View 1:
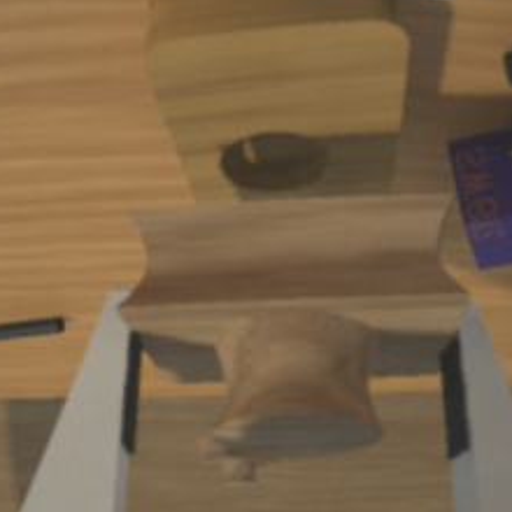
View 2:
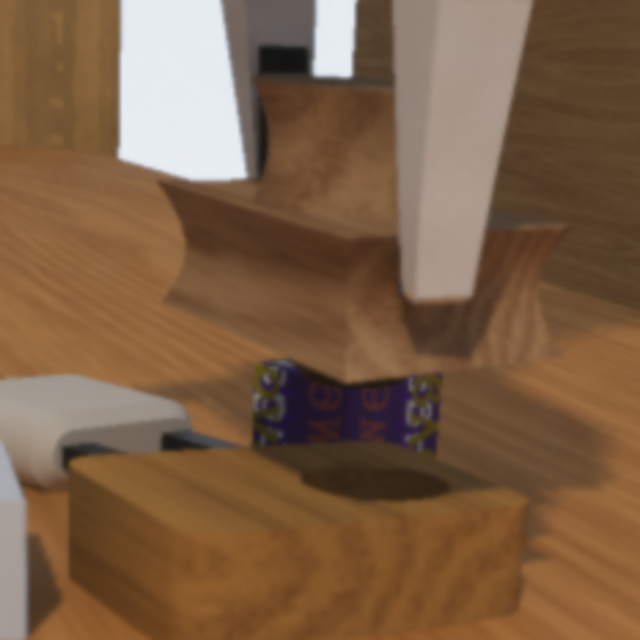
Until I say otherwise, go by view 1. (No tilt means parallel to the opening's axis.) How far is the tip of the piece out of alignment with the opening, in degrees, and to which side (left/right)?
2 degrees, right
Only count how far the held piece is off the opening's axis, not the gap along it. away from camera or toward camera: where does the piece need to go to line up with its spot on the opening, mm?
away from camera, 3 mm
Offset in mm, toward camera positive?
3 mm
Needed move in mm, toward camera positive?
-3 mm
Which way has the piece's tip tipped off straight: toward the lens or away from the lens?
Away from the lens, by 5°.
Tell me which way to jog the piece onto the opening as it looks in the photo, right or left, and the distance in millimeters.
Left, 3 millimeters
